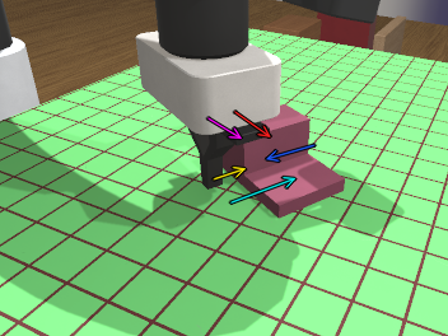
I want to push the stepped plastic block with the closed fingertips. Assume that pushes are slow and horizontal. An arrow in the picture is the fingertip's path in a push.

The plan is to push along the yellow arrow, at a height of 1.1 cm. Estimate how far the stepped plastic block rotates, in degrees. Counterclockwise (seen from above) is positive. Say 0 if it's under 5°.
0

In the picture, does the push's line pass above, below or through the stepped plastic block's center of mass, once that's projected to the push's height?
Through it

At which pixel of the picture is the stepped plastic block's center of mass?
[272, 153]

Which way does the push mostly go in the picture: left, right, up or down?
right

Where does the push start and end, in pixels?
From [213, 179] to [244, 169]
